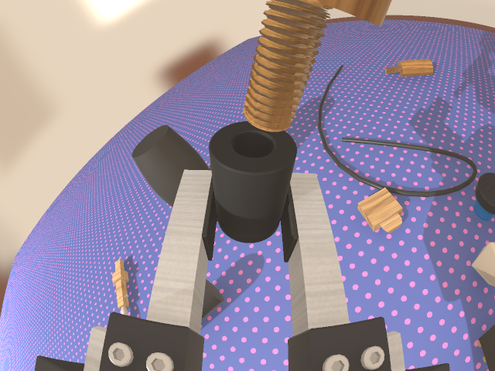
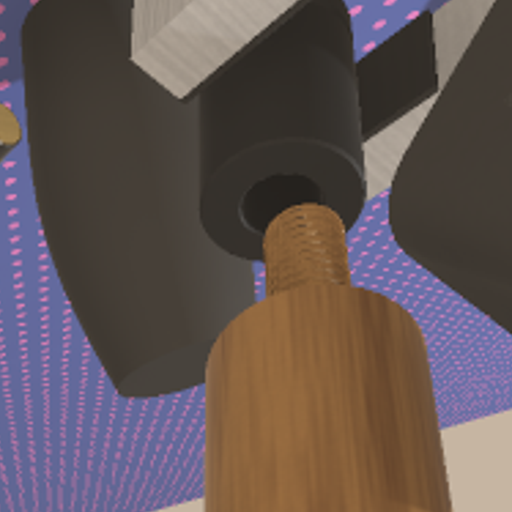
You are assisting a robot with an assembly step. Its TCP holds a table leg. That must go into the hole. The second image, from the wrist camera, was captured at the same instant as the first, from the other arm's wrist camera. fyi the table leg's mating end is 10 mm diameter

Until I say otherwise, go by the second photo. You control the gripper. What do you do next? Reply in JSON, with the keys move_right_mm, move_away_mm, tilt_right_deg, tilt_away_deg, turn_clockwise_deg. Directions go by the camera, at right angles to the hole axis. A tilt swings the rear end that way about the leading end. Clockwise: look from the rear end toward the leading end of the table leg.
{"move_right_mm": -2.5, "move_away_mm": 4.7, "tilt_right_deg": 0, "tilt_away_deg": 11, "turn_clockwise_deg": 0}
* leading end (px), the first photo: (267, 116)
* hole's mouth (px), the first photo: (253, 142)
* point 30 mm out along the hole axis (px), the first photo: (258, 11)
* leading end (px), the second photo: (304, 237)
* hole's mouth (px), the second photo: (281, 206)
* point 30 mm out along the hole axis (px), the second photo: (291, 397)
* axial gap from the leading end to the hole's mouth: 10.1 mm
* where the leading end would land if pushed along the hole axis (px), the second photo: (300, 175)
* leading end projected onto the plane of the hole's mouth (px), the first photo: (263, 156)
